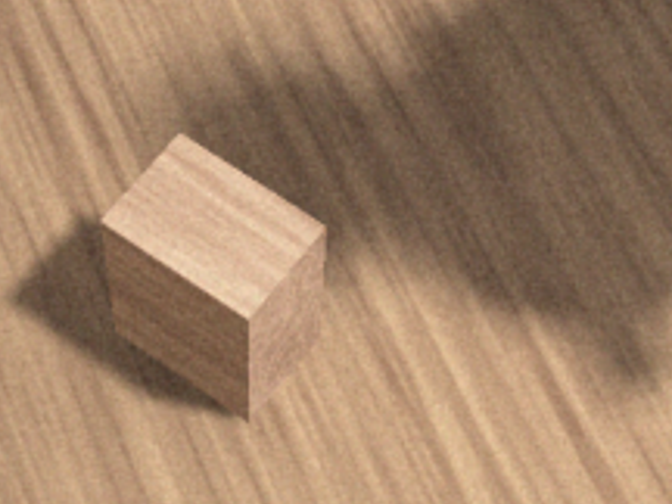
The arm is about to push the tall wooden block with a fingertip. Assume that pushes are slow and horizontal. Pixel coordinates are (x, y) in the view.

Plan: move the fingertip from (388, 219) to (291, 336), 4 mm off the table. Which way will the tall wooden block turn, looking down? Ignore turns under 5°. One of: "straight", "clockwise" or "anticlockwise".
clockwise
